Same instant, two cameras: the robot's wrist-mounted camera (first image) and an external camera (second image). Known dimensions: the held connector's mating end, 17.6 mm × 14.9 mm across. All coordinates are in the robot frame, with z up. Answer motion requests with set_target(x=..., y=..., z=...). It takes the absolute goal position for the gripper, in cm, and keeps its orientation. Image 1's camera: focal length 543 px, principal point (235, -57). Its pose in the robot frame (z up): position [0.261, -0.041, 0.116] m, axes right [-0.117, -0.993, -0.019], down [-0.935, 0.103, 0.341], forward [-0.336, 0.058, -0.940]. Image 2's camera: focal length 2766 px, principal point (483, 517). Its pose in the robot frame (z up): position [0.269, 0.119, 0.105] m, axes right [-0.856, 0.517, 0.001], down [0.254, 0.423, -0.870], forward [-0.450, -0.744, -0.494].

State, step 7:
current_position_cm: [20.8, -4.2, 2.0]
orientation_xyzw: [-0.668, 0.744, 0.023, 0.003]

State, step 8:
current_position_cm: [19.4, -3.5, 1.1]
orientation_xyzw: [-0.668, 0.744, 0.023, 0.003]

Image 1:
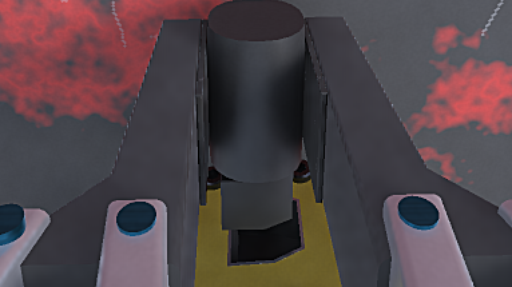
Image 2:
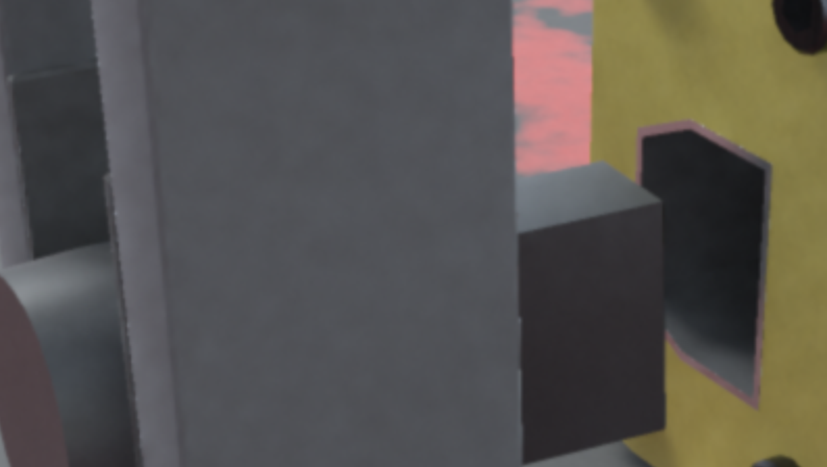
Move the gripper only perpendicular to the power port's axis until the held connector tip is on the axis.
set_target(x=19.4, y=-3.6, z=1.1)
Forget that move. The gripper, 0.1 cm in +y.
set_target(x=19.4, y=-3.4, z=1.1)
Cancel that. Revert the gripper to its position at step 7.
set_target(x=20.8, y=-4.2, z=2.0)
